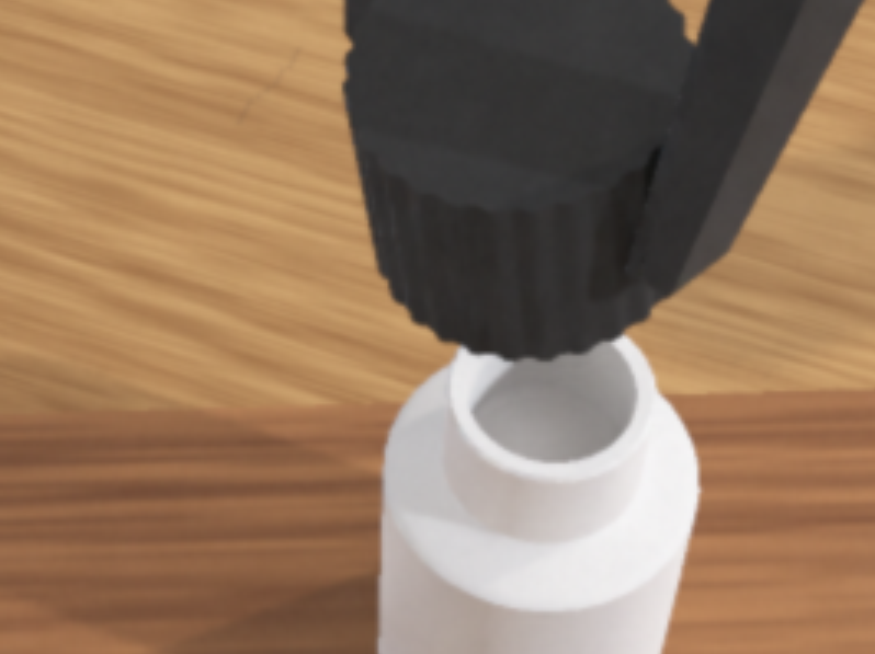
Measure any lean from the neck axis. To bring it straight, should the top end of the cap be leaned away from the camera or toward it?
Lean it 4.0 degrees away from the camera.

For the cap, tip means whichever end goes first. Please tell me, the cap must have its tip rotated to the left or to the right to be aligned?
To the left.

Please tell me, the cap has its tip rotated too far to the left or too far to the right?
Too far to the right.

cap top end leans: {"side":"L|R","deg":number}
{"side":"L","deg":6.3}

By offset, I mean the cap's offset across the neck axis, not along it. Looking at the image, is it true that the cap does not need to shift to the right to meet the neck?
No

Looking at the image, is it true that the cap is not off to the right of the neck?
Yes

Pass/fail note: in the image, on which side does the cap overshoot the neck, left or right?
Left

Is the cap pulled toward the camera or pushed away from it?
pulled

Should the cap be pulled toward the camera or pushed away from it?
pushed

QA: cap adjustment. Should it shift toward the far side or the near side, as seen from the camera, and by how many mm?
Far side, 6.9 mm
